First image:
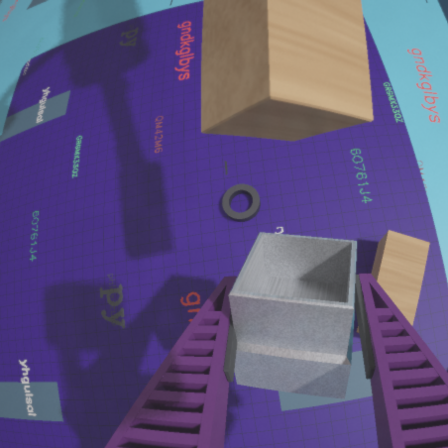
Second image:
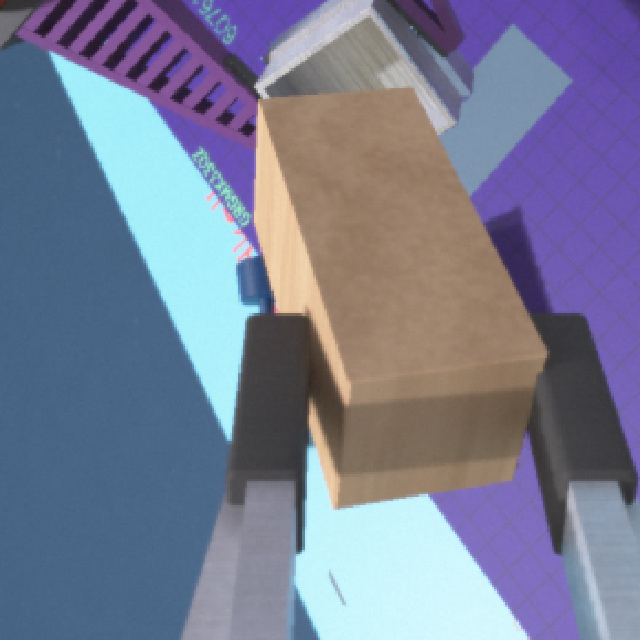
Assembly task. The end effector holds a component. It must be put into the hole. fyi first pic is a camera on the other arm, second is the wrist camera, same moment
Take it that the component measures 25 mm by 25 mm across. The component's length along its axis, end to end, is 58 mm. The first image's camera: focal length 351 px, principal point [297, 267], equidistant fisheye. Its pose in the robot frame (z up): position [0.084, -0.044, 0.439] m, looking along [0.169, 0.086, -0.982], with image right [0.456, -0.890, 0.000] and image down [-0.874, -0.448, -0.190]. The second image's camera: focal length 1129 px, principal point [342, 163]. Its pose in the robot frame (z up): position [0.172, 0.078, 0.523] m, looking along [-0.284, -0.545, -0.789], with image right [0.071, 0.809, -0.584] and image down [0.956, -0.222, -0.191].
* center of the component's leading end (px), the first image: [284, 125]
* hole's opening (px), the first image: [299, 263]
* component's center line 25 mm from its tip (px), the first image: [280, 19]
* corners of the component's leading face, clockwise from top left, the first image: [201, 133], [270, 98], [373, 121], [293, 141]
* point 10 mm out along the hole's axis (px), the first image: [299, 229]
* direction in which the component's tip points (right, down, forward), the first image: [0.04, 0.99, 0.16]
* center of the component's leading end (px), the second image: [331, 154]
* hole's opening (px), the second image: [355, 105]
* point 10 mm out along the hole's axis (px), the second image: [348, 123]
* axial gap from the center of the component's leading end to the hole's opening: 35.8 mm
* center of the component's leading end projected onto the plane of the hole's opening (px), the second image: [358, 86]
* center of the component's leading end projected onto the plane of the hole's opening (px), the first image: [286, 269]
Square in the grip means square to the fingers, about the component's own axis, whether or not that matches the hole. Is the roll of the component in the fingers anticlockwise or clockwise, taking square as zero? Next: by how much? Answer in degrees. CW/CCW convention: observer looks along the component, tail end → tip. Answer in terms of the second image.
clockwise, 4°
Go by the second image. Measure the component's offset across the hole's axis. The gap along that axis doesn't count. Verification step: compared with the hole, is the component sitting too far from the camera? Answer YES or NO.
NO
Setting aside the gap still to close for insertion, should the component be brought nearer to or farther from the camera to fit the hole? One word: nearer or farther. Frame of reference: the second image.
farther
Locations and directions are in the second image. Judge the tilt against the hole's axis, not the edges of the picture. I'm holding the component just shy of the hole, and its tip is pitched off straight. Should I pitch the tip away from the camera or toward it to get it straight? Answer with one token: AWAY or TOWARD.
AWAY
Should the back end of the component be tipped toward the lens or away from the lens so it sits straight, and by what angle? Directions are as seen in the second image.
Toward the lens, 9°
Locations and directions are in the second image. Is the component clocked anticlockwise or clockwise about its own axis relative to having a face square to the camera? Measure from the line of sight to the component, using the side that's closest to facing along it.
clockwise
